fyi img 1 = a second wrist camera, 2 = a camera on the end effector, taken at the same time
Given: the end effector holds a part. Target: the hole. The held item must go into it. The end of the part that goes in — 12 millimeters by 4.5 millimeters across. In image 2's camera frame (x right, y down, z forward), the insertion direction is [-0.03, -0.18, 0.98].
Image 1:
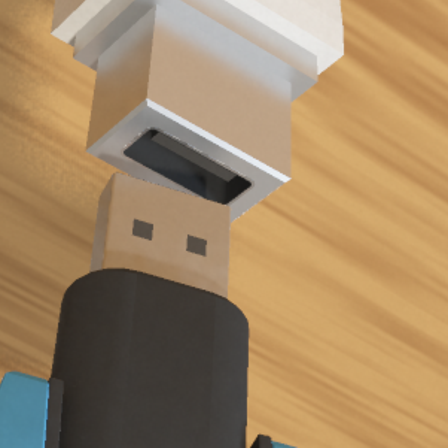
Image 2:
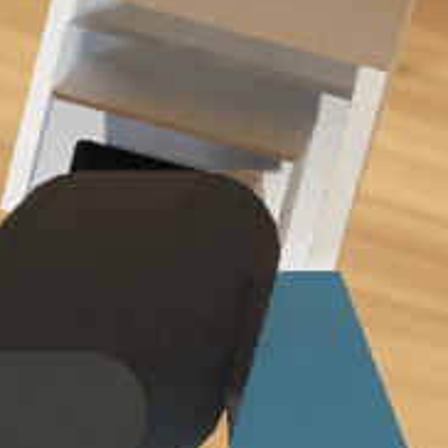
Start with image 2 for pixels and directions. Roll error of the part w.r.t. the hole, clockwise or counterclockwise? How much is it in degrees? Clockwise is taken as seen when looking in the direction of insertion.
counterclockwise, 16°

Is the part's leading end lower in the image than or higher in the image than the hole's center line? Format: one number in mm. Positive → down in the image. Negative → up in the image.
-0.5
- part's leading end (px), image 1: (165, 201)
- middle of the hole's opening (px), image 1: (188, 168)
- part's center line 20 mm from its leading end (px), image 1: (148, 393)
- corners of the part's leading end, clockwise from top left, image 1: (114, 169), (232, 205), (214, 231), (98, 196)
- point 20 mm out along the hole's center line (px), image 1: (175, 351)
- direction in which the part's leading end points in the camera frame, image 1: [0.07, -0.63, 0.77]
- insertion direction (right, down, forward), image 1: [0.07, -0.63, 0.77]
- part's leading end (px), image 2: (175, 202)
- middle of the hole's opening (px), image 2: (157, 194)
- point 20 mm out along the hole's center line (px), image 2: (103, 275)
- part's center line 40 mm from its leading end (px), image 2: (52, 398)
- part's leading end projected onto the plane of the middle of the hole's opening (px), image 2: (184, 187)
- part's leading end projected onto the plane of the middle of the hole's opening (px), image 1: (168, 165)

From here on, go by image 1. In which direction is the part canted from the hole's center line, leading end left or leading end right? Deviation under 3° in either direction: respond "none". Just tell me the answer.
none
